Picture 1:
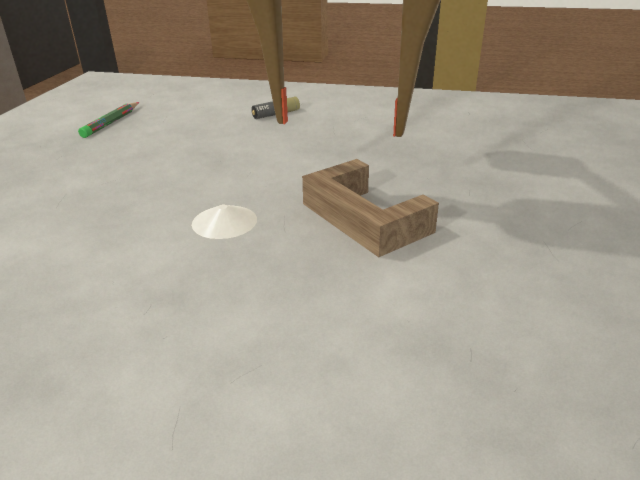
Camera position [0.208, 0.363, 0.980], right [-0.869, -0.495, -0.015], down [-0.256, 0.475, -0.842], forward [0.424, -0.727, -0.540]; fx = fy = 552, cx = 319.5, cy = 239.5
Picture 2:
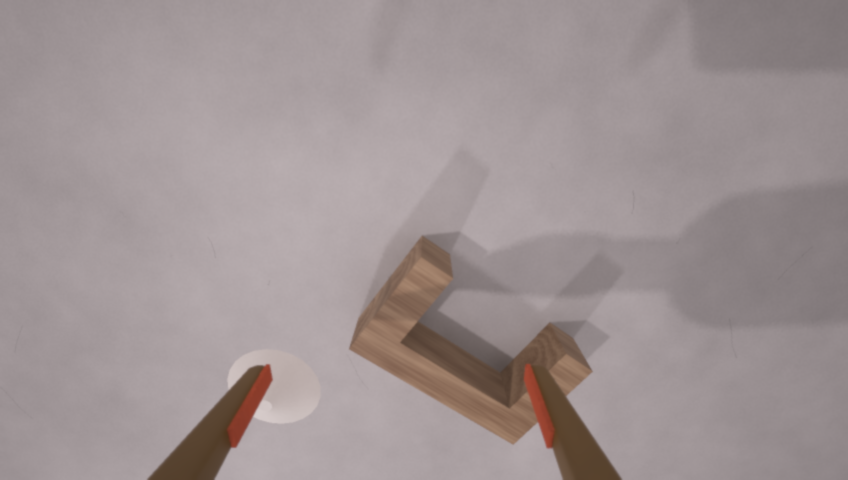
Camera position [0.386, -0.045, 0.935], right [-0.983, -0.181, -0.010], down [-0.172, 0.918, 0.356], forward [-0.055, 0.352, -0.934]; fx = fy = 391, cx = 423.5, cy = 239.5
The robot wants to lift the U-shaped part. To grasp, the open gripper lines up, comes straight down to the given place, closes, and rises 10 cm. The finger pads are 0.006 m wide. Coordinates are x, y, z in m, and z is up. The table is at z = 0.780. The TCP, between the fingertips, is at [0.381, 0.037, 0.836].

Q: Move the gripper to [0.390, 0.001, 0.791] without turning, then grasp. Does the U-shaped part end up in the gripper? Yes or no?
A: No
